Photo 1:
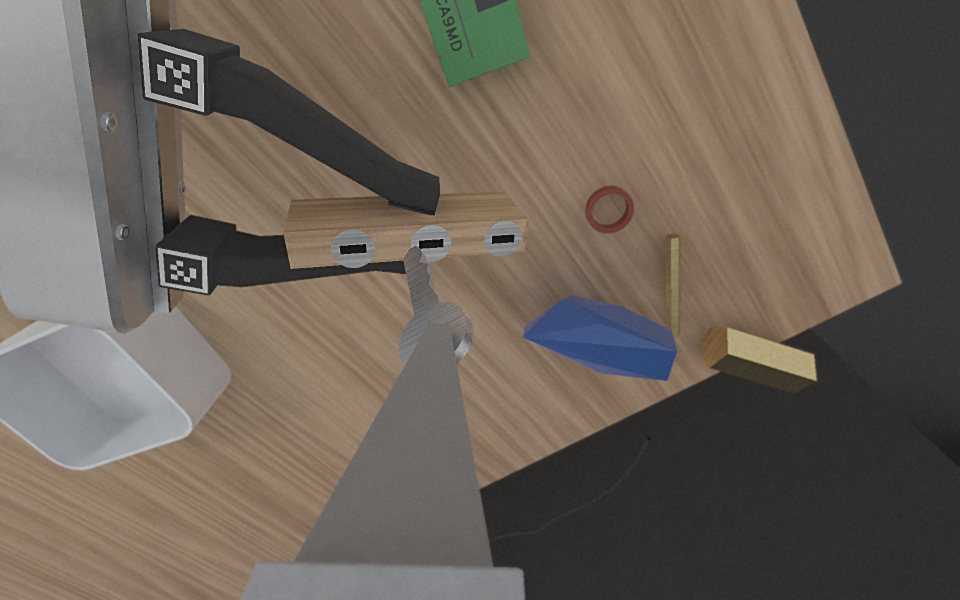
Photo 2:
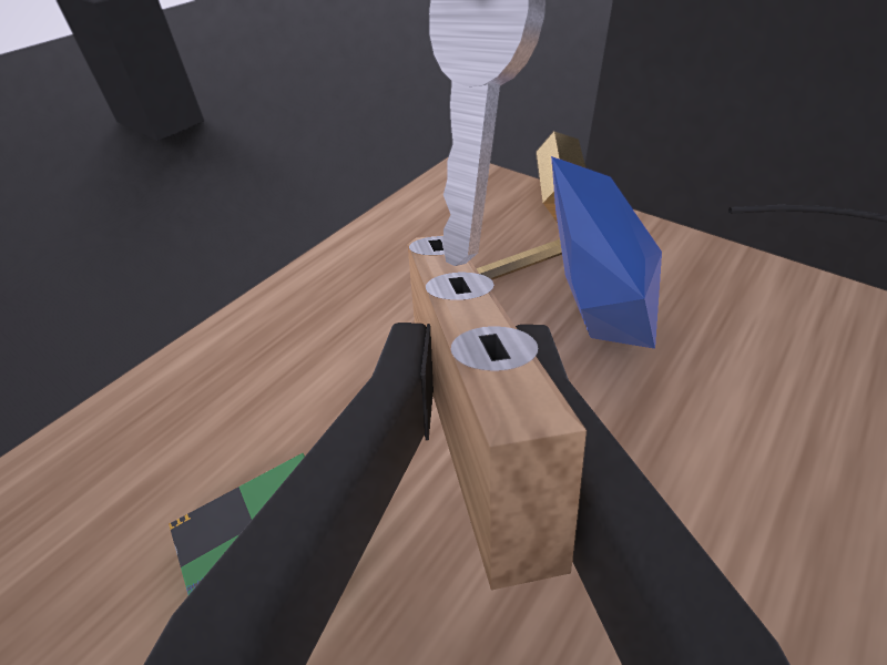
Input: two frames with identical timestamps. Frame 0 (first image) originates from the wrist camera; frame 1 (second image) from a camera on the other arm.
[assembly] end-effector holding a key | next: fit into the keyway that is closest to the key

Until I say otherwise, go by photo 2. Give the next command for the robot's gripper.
Tilt the key's back end 8 degrees to the left, pivoting on its leading end. Roll it 32 degrees clockwise, as seen from its back end. Move the key 0.5 mm to the right and 6.9 mm further from the camera. Then guide it straight in.
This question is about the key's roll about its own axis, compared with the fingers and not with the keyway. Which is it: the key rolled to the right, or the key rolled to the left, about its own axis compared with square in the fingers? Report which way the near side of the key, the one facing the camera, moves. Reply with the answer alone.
Right
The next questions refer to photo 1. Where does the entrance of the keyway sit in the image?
(431, 243)
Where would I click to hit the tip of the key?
(414, 250)
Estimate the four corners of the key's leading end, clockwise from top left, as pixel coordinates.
(409, 249), (415, 245), (420, 251), (413, 254)
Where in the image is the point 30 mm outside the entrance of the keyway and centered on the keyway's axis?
(448, 289)
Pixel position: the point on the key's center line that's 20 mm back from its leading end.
(424, 289)
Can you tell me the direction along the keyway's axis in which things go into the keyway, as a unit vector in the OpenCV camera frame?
[-0.26, -0.54, 0.80]
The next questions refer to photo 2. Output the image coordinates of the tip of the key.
(455, 263)
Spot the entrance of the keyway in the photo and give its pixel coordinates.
(459, 285)
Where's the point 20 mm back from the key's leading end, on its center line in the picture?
(468, 150)
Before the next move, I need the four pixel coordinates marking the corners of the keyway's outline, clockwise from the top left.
(448, 278), (462, 276), (471, 292), (456, 294)
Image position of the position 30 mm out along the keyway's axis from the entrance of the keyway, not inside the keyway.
(453, 130)
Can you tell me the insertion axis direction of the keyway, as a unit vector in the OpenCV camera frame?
[0.05, 0.88, 0.48]
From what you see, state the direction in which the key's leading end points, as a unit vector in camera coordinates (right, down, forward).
[-0.09, 0.88, 0.46]
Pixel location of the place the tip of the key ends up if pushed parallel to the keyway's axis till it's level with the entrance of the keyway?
(457, 299)
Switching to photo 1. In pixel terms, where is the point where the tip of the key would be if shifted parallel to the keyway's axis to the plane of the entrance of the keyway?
(411, 240)
